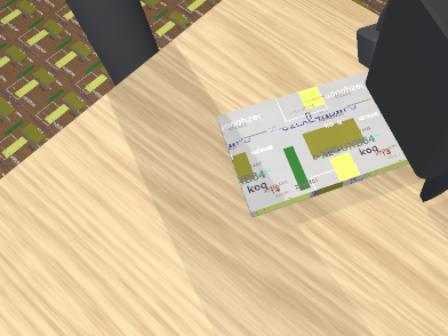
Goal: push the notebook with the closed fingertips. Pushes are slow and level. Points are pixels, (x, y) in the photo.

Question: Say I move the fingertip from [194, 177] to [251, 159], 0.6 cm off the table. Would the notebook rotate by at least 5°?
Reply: No
